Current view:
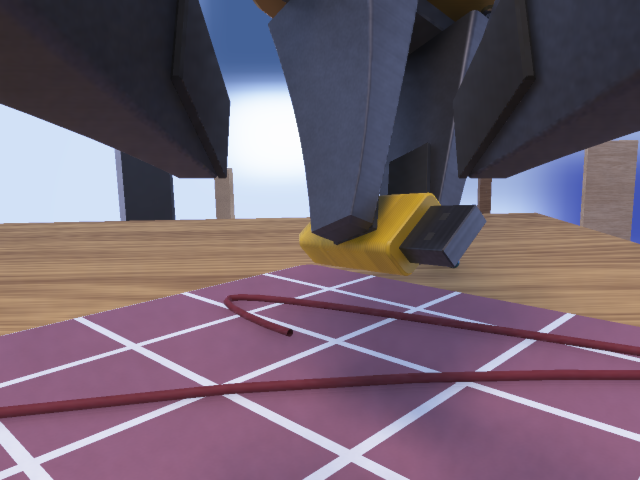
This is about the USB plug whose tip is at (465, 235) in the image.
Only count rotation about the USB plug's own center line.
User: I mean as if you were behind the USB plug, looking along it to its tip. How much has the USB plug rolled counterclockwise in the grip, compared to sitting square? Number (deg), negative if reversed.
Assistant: 27
